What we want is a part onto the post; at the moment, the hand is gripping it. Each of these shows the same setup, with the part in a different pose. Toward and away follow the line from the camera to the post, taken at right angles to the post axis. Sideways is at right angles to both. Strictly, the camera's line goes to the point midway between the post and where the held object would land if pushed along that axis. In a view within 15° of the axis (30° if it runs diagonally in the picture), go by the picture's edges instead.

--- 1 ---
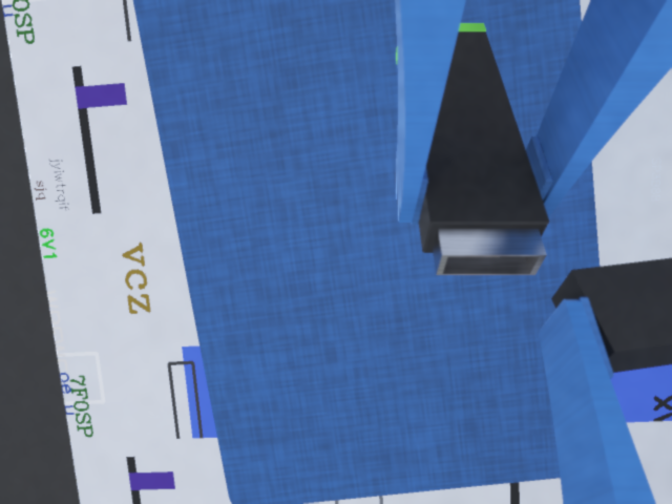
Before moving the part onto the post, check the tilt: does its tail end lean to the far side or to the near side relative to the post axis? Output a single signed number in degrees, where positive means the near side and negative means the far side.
-4
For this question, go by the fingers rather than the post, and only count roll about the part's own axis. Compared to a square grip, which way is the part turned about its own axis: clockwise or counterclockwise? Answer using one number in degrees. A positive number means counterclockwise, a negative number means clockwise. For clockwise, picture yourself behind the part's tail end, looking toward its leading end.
0
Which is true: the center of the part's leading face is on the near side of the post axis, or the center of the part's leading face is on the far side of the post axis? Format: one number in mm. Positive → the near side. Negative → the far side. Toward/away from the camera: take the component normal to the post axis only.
-17.1
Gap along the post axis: 2.5 mm

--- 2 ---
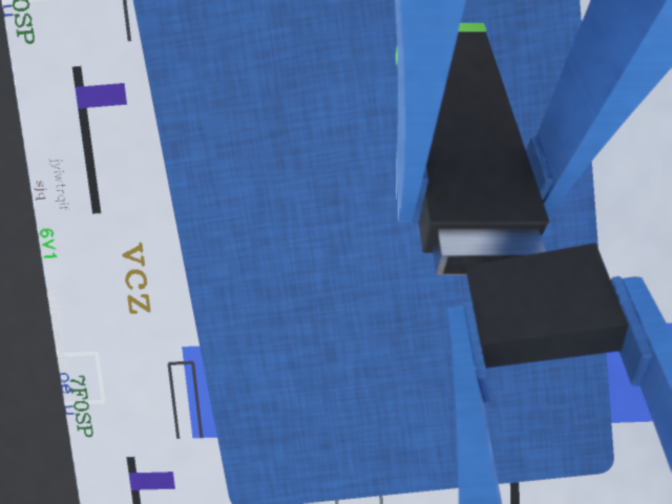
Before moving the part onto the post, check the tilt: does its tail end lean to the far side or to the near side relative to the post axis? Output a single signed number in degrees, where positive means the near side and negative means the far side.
0
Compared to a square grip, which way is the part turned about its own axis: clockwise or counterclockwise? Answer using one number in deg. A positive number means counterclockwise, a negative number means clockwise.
0
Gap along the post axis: 1.2 mm

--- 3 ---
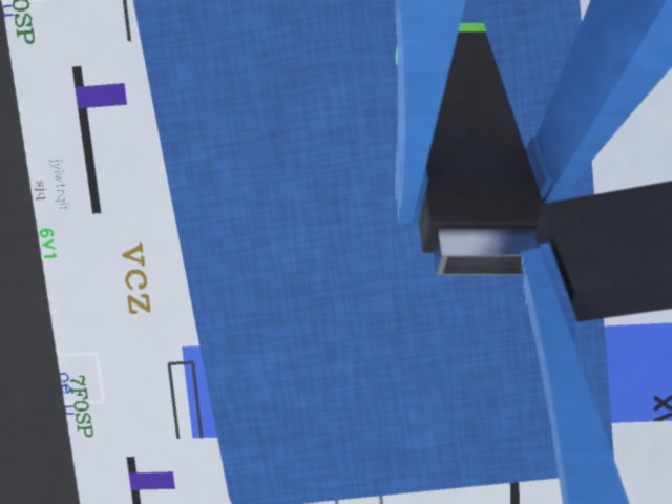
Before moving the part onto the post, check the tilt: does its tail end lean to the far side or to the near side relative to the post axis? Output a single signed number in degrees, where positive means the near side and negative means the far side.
-2
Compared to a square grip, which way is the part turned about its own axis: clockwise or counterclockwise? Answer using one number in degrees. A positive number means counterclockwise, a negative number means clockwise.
-6
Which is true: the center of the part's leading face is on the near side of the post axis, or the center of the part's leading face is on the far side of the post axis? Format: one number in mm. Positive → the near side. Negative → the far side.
11.5
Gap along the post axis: 1.5 mm

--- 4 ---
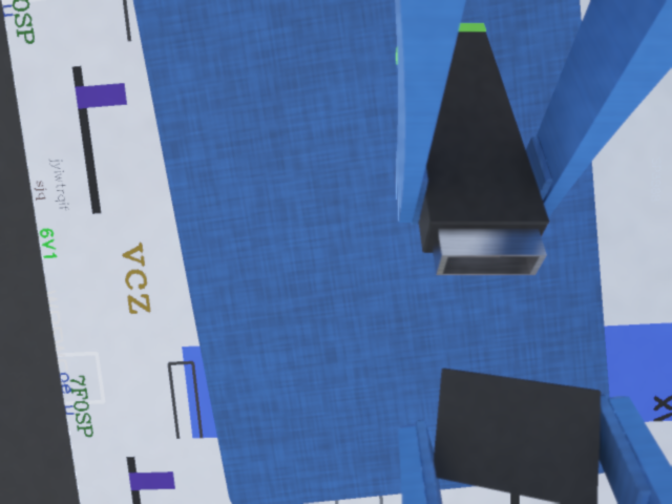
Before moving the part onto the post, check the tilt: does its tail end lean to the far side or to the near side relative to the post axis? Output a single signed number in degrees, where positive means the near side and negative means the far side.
-21
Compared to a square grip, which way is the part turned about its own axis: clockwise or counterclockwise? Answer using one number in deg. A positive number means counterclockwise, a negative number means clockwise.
4
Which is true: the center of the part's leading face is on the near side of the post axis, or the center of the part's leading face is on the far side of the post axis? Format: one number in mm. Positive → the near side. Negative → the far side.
2.1
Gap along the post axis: 31.7 mm

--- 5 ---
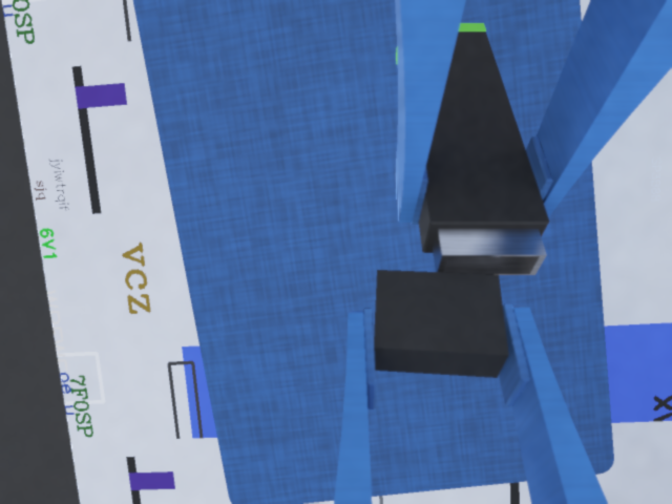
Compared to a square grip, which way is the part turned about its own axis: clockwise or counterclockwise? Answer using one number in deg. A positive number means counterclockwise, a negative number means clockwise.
0
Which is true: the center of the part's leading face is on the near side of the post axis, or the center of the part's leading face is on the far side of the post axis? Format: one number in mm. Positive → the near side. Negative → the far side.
-2.9
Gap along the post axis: 1.6 mm

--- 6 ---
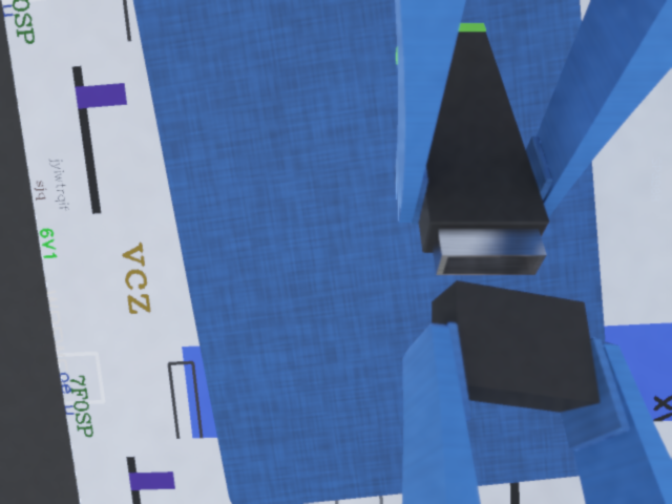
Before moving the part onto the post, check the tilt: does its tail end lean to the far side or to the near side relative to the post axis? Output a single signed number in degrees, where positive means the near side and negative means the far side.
-8
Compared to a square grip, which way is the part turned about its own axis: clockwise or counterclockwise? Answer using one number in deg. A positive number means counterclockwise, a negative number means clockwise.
0
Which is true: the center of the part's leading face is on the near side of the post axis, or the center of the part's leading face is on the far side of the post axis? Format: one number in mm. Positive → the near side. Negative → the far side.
6.4
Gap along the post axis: 14.7 mm

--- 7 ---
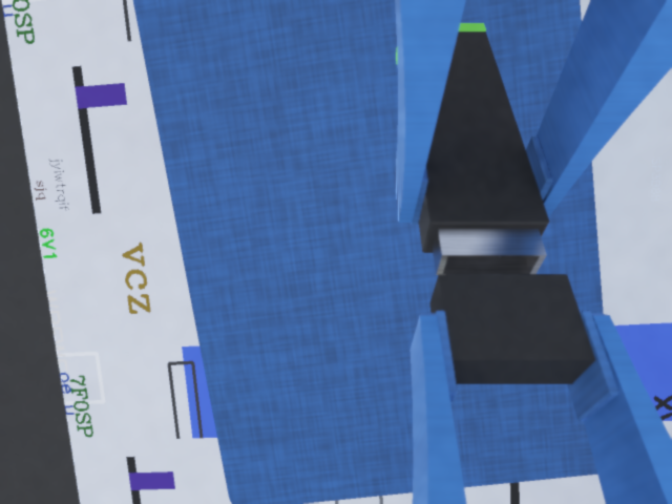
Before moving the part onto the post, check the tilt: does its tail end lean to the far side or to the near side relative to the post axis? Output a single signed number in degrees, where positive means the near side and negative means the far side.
0
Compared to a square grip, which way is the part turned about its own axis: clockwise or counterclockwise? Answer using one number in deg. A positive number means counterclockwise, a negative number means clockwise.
0
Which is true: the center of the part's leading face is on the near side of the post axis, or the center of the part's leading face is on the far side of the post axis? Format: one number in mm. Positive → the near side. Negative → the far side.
0.0
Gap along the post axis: 7.2 mm

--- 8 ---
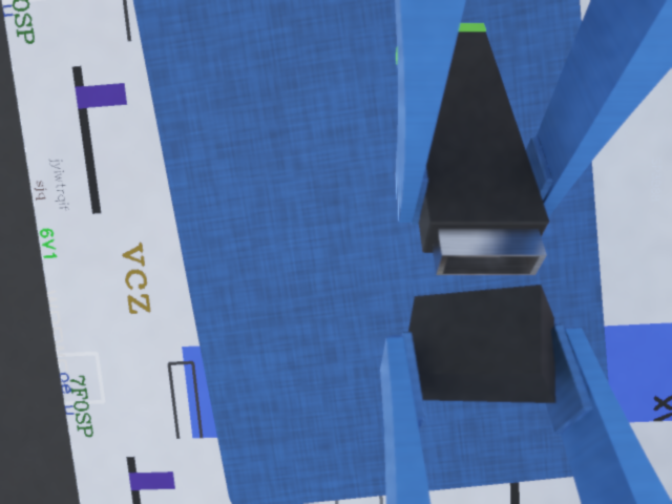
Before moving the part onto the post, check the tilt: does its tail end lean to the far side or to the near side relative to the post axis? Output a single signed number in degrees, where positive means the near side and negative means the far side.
6
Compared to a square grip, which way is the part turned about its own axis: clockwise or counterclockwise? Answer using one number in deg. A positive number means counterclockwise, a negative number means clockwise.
30
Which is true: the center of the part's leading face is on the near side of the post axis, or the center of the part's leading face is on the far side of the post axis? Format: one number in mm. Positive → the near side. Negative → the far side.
-1.0
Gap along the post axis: 10.7 mm
